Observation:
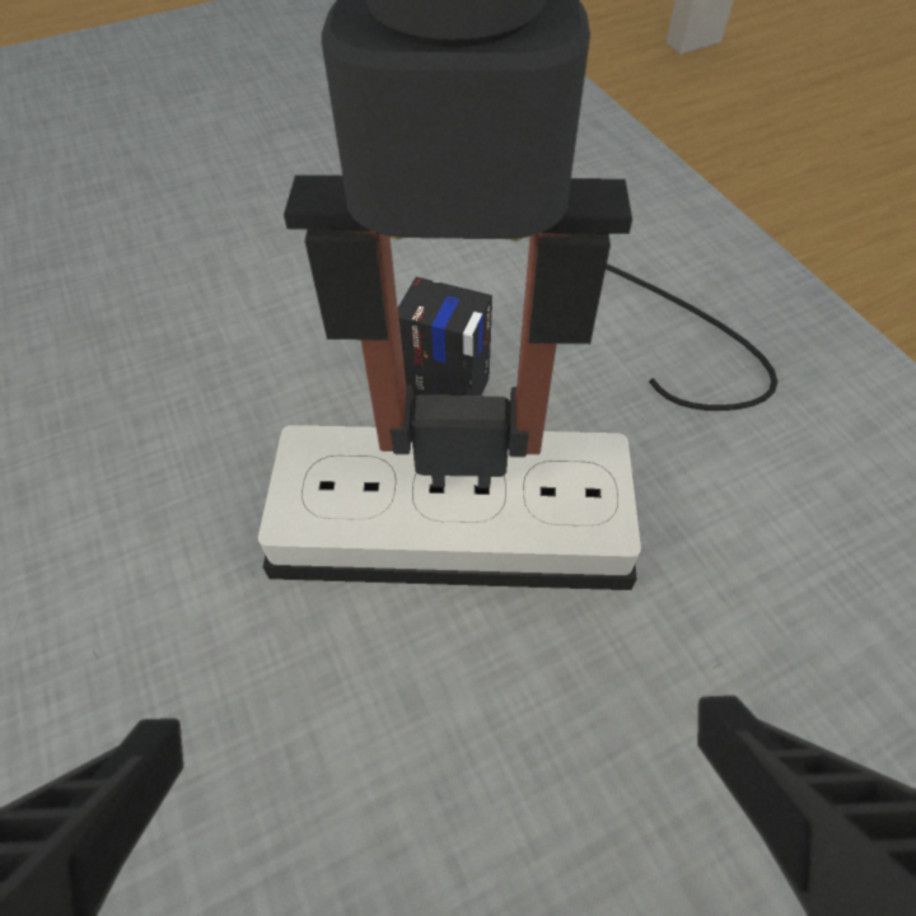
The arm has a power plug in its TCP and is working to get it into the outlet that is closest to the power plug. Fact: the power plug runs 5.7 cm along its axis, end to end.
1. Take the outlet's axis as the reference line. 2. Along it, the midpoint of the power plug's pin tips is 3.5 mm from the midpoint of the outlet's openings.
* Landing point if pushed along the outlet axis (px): (461, 488)
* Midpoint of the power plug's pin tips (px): (461, 484)
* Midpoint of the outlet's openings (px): (459, 489)
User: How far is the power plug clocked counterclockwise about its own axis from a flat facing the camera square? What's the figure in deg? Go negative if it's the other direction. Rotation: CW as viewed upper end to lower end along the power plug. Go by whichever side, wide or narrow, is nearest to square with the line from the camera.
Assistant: -3
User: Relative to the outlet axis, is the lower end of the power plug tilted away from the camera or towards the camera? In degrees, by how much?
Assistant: 3° towards
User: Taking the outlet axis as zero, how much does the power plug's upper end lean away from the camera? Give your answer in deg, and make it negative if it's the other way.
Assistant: 3
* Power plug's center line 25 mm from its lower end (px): (461, 453)
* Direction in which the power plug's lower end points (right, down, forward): [0.01, 0.61, 0.80]
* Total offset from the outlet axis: 1.2 mm
